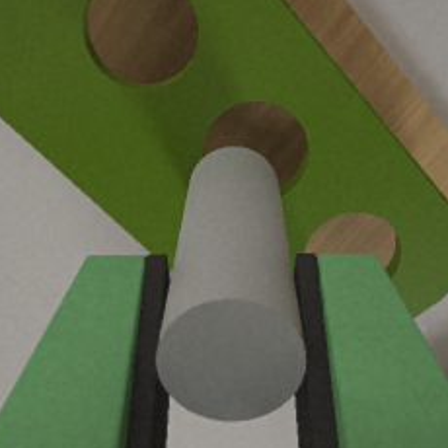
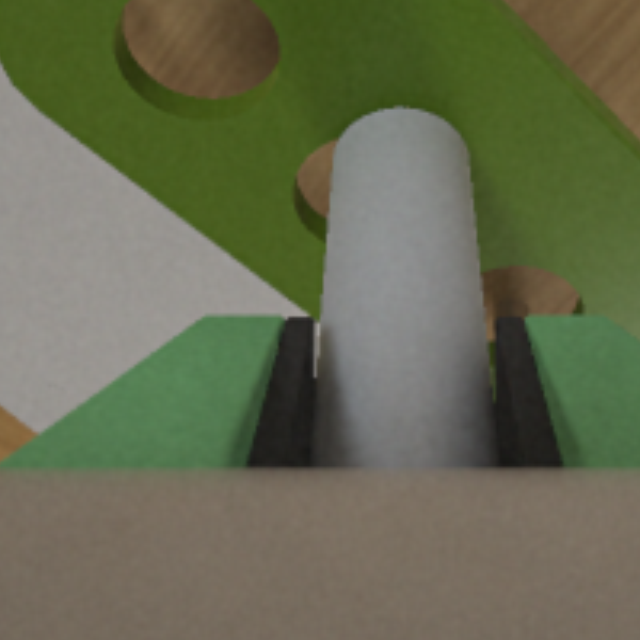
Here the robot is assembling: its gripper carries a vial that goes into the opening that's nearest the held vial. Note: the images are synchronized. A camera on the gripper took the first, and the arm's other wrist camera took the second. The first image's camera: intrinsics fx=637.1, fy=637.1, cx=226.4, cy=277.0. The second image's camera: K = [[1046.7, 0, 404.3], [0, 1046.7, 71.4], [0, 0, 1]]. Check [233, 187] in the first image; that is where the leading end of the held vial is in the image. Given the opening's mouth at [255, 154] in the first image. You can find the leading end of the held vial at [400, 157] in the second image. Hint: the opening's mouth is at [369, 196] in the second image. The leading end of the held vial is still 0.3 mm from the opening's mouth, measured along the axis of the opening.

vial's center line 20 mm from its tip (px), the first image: [232, 246]
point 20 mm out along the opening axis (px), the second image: [362, 347]
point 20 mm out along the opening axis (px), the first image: [261, 209]

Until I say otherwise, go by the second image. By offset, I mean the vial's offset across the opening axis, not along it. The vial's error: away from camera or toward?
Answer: Toward the camera.

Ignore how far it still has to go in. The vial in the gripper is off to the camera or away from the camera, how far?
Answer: To the camera, 5 mm.
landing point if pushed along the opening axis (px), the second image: [400, 155]

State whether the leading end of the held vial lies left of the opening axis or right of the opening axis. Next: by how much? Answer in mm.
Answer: 3 mm right
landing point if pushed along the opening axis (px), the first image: [233, 187]
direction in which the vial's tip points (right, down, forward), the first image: [0.02, -0.47, 0.88]
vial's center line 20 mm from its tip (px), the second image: [402, 308]
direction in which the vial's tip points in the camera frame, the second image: [-0.01, -0.54, 0.84]

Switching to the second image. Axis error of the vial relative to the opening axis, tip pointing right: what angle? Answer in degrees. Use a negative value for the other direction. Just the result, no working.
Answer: -1

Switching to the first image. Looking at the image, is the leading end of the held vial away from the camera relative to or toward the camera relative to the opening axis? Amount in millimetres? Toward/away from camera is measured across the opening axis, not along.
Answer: 5 mm away

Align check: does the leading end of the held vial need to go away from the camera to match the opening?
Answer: no
